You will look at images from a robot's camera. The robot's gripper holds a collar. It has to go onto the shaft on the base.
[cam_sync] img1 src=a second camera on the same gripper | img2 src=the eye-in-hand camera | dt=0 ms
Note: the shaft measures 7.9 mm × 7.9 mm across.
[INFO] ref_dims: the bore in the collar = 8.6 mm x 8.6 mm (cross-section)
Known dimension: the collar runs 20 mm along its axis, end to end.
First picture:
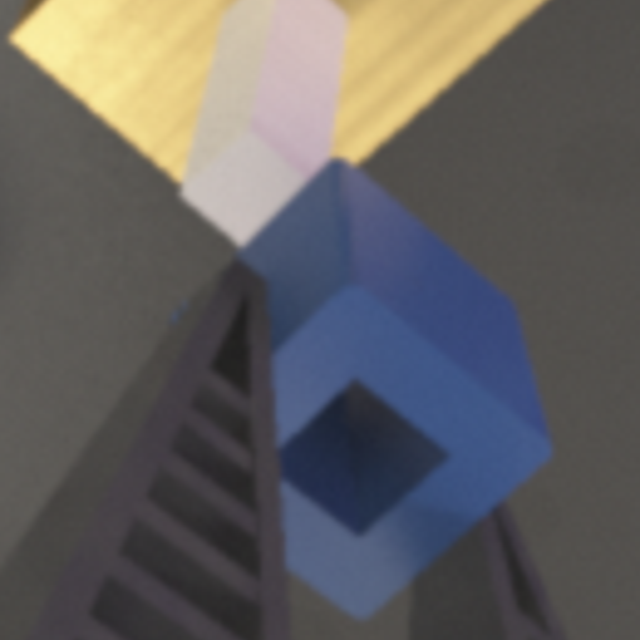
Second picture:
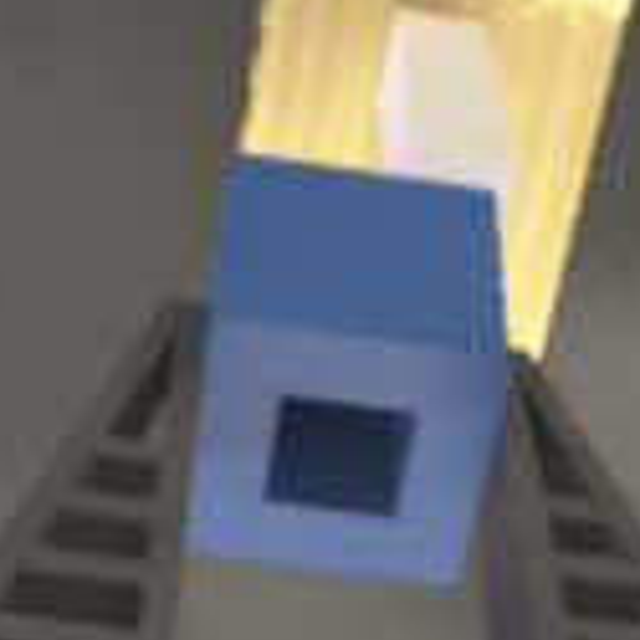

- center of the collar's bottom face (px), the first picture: [342, 315]
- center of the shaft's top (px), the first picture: [252, 194]
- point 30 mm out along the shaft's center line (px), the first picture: [208, 428]
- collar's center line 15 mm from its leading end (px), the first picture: [353, 419]
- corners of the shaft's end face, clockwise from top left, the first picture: [179, 193], [248, 129], [325, 196], [254, 257]
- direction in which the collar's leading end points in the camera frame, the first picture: [-0.05, -0.52, 0.86]
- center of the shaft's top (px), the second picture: [453, 201]
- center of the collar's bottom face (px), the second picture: [344, 280]
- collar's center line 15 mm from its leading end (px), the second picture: [340, 408]
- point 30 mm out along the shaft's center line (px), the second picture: [482, 392]
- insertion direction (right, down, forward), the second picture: [-0.01, -0.48, 0.88]
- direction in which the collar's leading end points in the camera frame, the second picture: [0.02, -0.60, 0.80]
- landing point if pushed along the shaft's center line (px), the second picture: [342, 218]
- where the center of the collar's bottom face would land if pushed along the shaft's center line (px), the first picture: [350, 237]

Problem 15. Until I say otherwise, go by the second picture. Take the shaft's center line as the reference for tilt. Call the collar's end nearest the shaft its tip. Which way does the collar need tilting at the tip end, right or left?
Left

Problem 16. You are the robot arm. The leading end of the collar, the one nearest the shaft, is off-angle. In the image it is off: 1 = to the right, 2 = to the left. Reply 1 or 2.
1

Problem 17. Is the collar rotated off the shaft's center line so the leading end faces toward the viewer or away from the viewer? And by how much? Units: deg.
toward, 8°

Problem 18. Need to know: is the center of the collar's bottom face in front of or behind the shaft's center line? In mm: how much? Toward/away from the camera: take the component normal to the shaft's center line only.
behind, 0.5 mm

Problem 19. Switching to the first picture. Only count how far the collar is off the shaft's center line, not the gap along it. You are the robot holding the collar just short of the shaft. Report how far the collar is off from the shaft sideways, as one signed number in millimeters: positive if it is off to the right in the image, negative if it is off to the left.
+8.0 mm

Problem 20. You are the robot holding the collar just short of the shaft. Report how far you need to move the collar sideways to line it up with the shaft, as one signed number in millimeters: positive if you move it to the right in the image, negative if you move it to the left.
-8.0 mm
